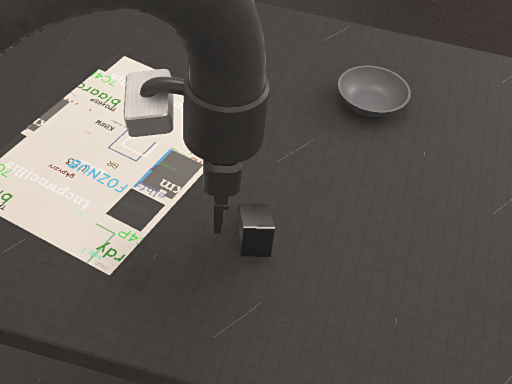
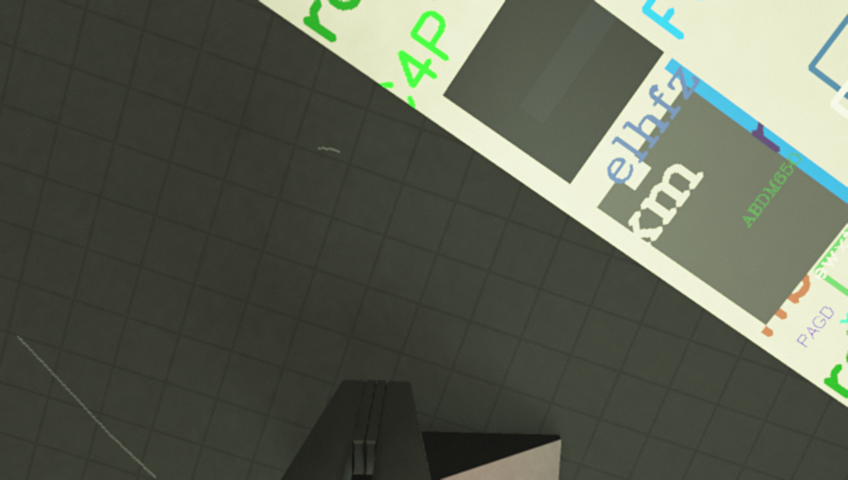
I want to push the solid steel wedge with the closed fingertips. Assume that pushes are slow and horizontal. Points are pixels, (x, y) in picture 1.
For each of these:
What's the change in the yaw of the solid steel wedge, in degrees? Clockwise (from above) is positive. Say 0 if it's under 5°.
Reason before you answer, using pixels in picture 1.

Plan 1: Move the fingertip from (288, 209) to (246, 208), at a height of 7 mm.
Center of mass: (255, 228)
Looking along the push, its line passes 36 mm right of the center of mass.
Pushing on the right turns it counterclockwise.
Answer: -34
